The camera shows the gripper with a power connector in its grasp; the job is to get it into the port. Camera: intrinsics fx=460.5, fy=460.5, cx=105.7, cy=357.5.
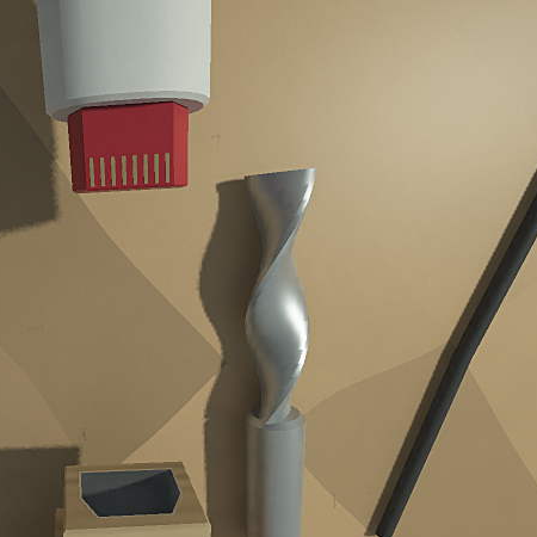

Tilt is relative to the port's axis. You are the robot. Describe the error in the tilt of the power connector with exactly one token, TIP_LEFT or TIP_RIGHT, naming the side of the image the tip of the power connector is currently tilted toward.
TIP_RIGHT

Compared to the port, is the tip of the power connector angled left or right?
Right.

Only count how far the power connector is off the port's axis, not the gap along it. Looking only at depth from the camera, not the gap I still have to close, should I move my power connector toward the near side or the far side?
Toward the near side.

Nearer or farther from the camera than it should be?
farther

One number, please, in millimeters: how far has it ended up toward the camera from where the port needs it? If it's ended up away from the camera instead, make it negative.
-3.7 mm

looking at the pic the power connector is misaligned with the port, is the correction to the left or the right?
to the right

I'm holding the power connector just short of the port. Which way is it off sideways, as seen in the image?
Left.

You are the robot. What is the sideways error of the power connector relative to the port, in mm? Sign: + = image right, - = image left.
-0.9 mm
